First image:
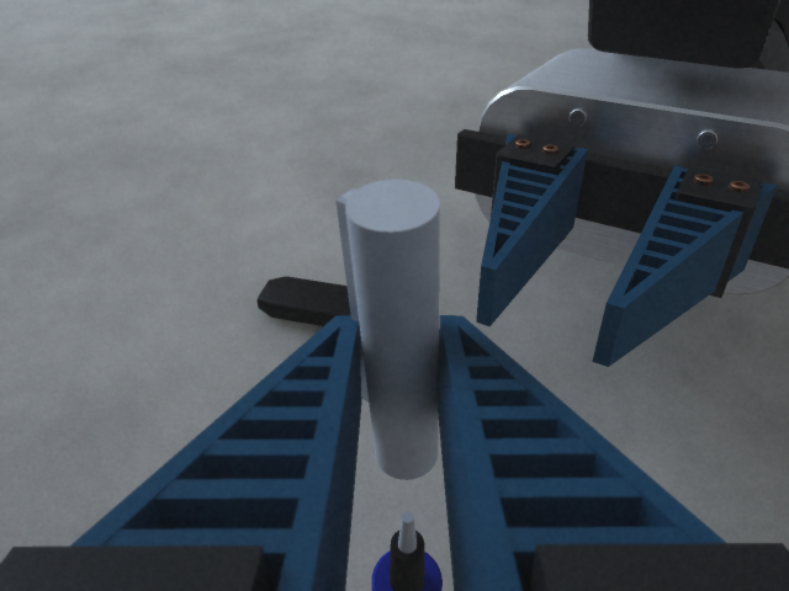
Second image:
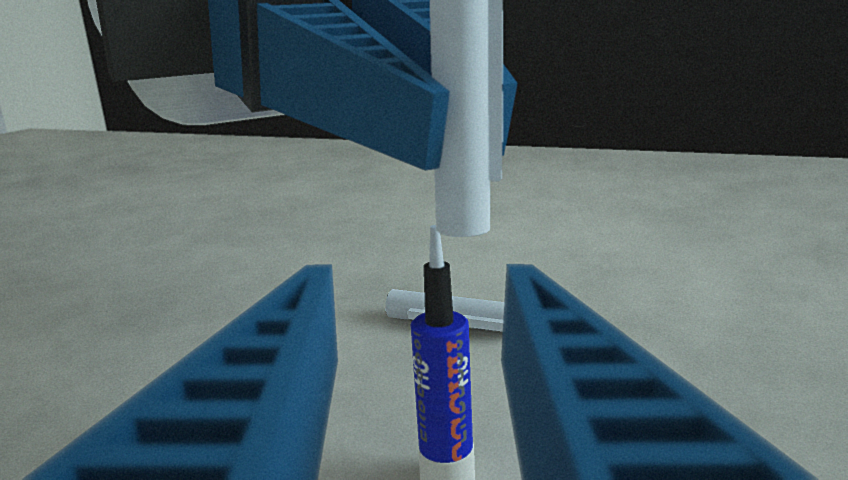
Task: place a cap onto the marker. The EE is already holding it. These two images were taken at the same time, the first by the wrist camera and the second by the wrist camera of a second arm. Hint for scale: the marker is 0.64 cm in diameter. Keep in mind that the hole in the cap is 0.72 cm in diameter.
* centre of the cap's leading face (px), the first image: (406, 452)
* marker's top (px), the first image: (407, 517)
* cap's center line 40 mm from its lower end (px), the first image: (396, 271)
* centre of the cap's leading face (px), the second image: (463, 229)
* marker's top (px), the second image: (434, 226)
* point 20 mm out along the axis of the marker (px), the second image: (429, 132)
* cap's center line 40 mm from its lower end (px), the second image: (459, 16)
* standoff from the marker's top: 1.9 mm
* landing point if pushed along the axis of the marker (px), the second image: (463, 238)
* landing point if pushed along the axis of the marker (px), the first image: (406, 458)

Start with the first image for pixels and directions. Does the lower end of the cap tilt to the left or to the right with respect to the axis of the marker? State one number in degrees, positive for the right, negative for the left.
2

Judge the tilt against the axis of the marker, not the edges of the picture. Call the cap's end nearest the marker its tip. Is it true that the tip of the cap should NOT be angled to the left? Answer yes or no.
no

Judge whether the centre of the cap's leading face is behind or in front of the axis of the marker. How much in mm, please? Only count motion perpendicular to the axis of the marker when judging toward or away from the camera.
behind, 10.6 mm

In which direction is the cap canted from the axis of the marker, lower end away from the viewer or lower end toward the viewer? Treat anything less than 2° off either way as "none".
none

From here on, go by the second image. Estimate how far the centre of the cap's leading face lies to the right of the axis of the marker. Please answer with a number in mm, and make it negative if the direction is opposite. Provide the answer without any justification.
5.8
